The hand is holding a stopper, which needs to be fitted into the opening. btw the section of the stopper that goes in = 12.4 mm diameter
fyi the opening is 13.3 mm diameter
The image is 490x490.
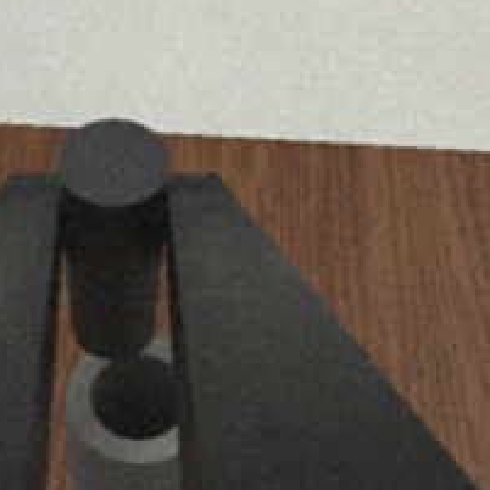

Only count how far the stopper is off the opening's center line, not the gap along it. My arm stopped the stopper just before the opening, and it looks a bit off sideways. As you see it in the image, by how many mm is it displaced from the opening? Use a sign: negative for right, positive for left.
+3.5 mm

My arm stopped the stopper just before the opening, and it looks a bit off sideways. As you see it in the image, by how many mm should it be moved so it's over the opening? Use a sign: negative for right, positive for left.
-3.5 mm

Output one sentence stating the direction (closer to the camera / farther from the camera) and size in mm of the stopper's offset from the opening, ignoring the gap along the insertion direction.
The stopper is 4.6 mm farther from the camera.

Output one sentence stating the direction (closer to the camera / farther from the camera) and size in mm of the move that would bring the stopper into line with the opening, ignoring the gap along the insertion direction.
Move it 4.6 mm closer to the camera.

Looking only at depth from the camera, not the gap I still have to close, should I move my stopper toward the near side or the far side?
Toward the near side.
